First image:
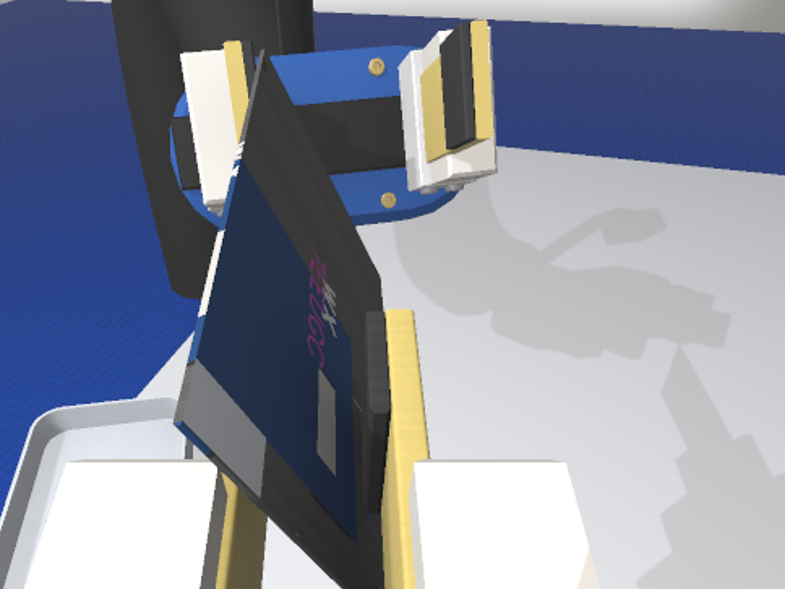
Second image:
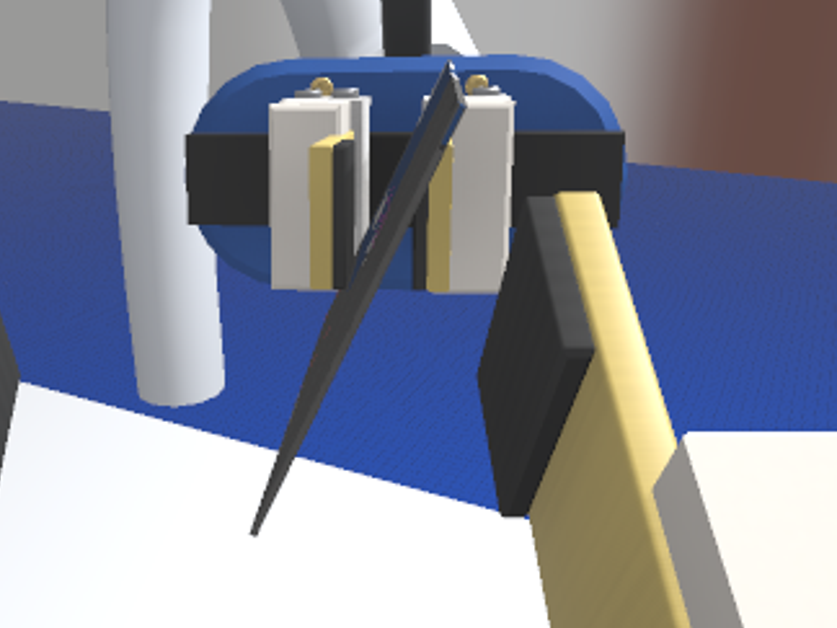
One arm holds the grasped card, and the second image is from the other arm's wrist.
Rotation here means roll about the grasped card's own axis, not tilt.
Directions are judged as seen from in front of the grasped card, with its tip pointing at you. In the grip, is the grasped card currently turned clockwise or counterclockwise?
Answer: clockwise

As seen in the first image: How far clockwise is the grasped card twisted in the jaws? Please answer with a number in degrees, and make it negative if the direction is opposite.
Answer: -24.7
